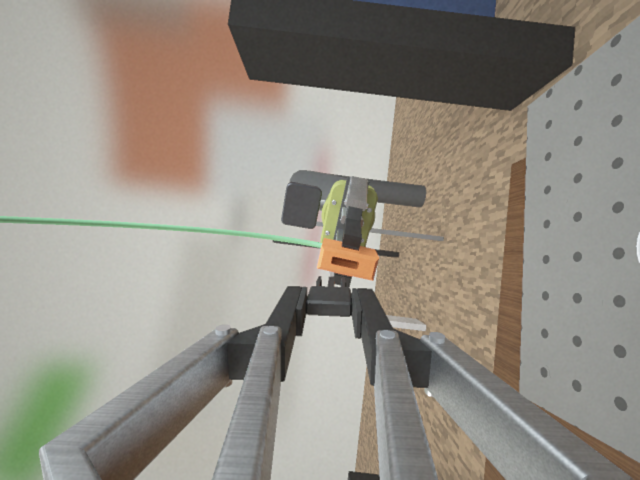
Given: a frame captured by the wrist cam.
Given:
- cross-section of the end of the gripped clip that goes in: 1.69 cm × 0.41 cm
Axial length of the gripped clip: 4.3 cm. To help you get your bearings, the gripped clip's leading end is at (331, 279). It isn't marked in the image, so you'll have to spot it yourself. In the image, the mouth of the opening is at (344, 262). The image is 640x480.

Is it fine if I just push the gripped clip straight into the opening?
Not yet. Roll the gripped clip 11° clockwise, as seen from its tail end. Move the gripped clip 8 mm to the right and 4 mm toward the top of the picture. Then slide it straight in.
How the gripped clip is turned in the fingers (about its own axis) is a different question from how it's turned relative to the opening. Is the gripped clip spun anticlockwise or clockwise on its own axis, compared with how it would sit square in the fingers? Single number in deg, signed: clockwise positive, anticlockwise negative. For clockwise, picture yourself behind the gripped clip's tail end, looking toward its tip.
0
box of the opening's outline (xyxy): [331, 256, 358, 269]
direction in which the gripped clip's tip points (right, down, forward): [0.07, -0.17, 0.98]
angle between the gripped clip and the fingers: 2°
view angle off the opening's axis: 14°
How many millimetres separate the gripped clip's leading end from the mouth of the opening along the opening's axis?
Can't tell exactly when looking along the axis: probably 17 to 38 mm. A side view would help.
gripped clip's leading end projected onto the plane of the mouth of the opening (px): (332, 268)
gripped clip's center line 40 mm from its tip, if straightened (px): (328, 306)
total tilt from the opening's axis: 0°
